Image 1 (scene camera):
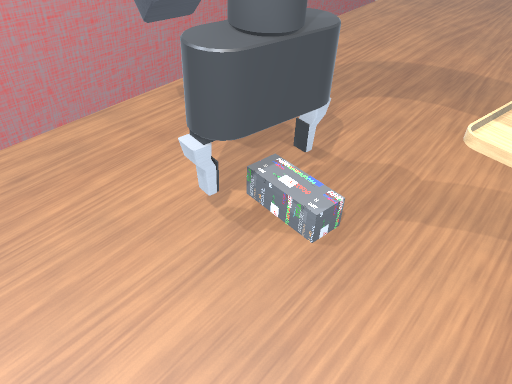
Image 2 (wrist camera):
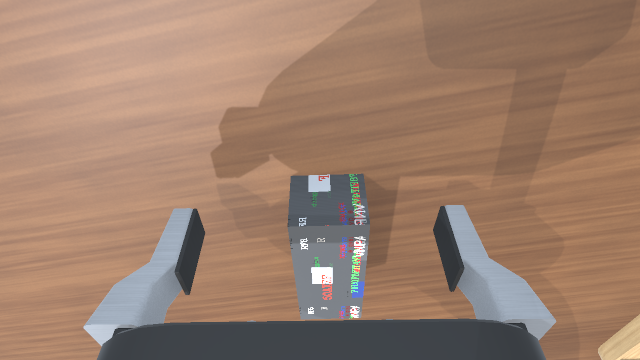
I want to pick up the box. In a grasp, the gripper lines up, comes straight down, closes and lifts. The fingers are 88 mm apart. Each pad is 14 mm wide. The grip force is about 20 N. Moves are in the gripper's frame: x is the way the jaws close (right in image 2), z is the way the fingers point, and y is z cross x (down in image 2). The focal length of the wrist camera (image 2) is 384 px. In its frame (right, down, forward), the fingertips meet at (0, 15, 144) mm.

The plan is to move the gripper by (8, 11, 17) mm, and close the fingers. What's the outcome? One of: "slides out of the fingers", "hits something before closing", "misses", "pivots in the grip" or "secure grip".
secure grip
